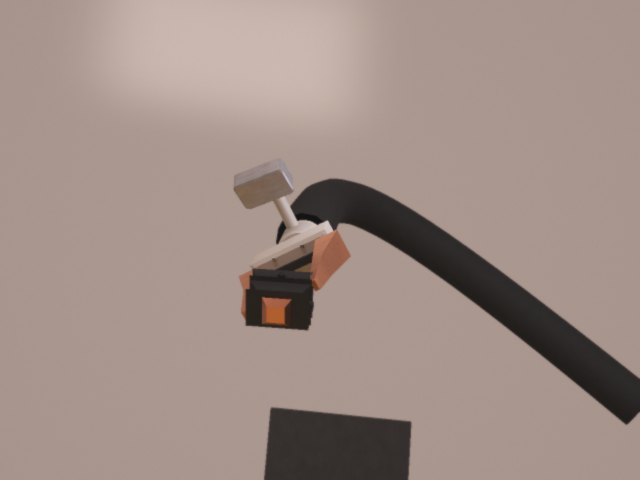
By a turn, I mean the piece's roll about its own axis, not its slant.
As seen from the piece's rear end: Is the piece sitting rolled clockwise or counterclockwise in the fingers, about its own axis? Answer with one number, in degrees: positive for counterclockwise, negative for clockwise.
+30
